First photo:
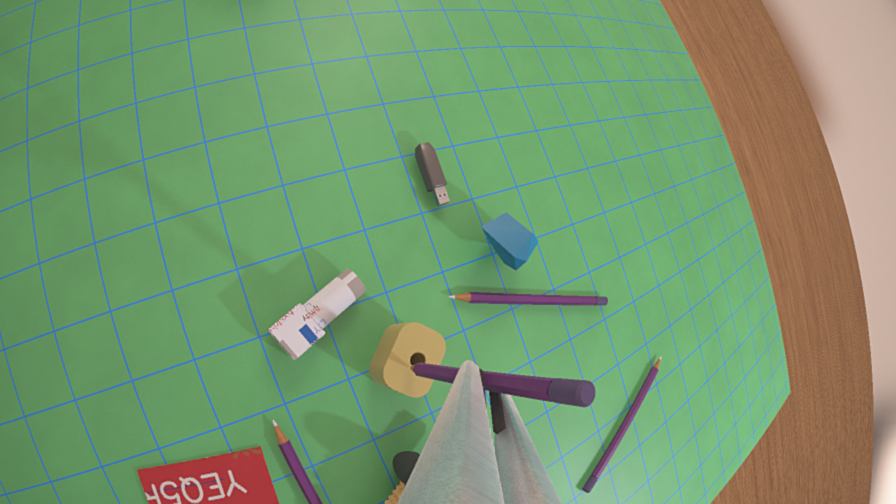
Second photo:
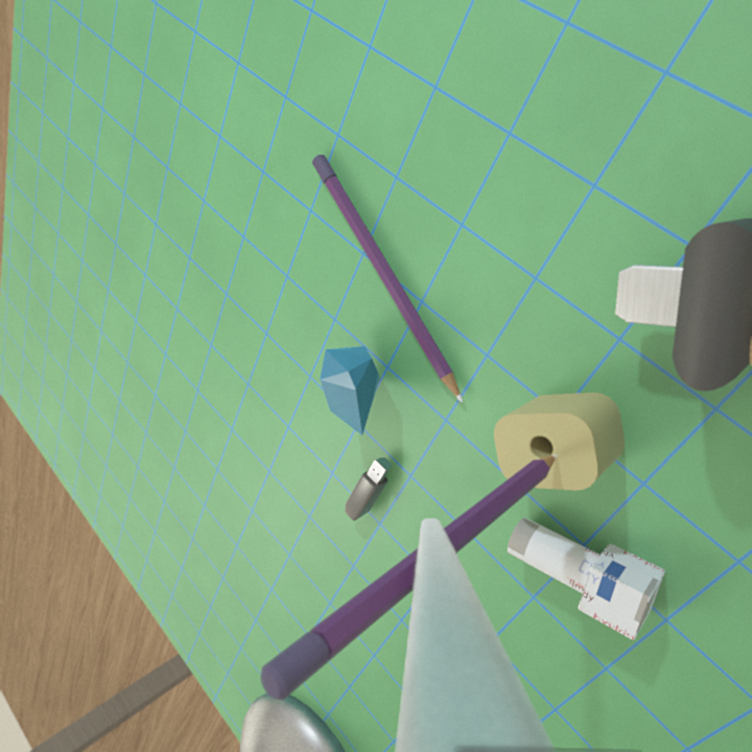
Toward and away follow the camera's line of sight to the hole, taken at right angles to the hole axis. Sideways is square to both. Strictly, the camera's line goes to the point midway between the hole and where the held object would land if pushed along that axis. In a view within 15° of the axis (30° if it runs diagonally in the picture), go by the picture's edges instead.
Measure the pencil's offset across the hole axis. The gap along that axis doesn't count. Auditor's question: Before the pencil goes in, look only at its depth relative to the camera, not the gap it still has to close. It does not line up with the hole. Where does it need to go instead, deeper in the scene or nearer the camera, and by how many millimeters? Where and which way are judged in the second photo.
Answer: Deeper in the scene, 3.0 mm
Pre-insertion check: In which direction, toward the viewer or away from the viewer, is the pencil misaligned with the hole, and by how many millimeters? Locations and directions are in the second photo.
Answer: Toward the viewer, 3.0 mm
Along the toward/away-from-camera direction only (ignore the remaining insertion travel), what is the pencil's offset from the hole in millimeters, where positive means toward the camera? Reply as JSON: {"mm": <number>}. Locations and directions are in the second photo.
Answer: {"mm": 3.0}
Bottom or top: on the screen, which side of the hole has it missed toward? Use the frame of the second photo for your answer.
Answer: bottom
